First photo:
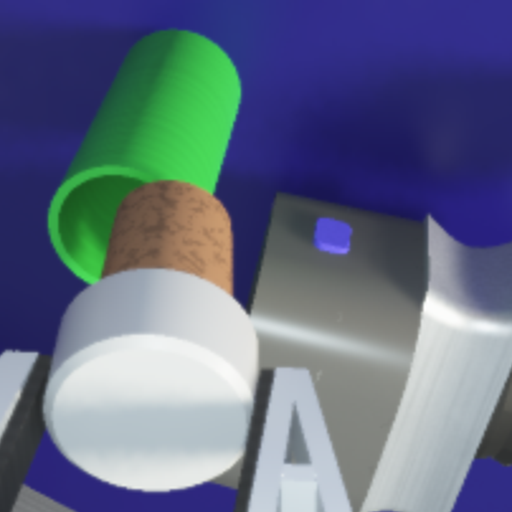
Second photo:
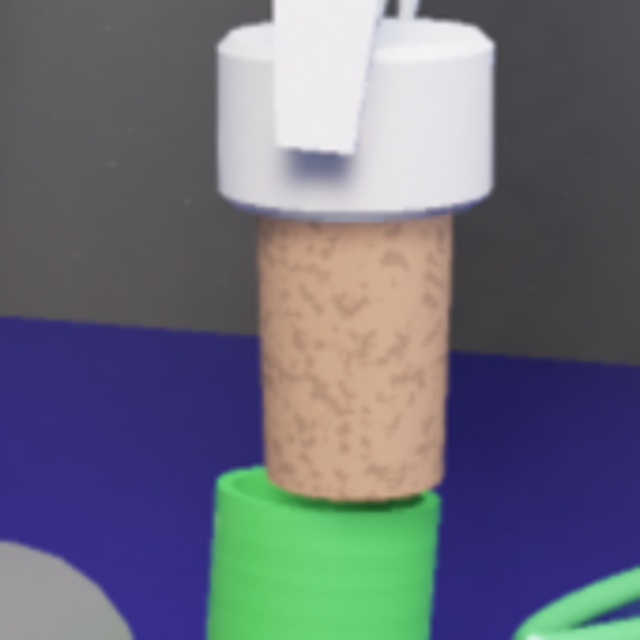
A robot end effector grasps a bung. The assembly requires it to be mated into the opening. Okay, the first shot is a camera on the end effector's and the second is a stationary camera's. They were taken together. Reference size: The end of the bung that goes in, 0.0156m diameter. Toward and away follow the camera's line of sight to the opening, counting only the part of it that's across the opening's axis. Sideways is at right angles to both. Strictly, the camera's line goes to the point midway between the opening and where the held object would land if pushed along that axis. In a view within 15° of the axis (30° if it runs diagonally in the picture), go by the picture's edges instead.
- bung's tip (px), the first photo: (173, 229)
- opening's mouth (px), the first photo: (122, 232)
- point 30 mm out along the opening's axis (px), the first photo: (69, 367)
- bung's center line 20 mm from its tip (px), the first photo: (162, 325)
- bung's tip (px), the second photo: (353, 474)
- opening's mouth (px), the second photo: (327, 490)
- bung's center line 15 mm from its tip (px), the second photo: (353, 297)
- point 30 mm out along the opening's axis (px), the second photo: (354, 142)
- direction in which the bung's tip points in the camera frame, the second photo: [0.02, 0.98, 0.21]
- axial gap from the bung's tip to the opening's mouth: 3 mm
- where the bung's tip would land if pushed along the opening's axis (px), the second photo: (350, 510)
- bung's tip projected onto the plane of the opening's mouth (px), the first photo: (177, 218)
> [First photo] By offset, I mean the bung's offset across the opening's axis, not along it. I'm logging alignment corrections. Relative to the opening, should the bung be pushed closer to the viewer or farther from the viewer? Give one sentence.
It should be pushed farther from the viewer.
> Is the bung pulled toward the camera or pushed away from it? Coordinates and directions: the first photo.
pulled
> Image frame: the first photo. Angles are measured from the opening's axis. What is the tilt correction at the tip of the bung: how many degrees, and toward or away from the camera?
2° away from the camera
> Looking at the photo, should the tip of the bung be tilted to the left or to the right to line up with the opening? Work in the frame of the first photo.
To the right.
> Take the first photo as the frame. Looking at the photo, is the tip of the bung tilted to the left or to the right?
To the left.
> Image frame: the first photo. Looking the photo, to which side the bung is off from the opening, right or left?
Right
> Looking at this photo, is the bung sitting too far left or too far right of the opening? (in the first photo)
It's sitting too far right.
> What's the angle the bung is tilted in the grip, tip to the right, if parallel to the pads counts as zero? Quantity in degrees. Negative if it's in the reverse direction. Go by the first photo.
-5
